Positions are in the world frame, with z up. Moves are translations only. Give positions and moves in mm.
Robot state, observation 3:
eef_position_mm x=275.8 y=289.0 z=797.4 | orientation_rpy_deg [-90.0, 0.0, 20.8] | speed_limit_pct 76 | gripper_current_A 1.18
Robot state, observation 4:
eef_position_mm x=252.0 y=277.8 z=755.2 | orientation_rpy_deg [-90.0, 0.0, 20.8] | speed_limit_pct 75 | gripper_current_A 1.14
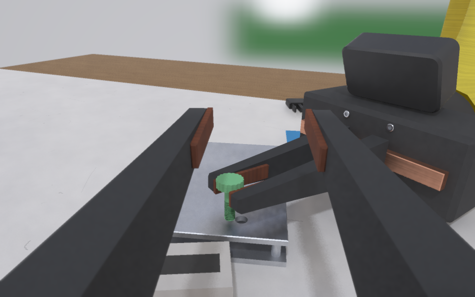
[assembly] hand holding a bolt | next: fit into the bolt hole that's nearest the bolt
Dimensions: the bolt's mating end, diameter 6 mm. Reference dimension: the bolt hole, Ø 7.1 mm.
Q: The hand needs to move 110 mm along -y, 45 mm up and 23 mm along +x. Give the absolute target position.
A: x=275.0 y=167.8 z=800.2
